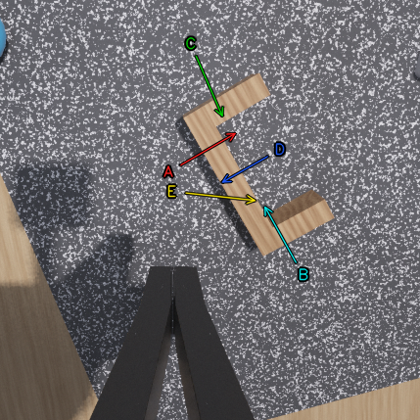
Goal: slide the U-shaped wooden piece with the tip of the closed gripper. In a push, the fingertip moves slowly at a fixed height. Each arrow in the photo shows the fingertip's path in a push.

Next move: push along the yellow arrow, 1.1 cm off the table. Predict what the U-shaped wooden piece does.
It slides, and turns counterclockwise by about 20° (seen from above).
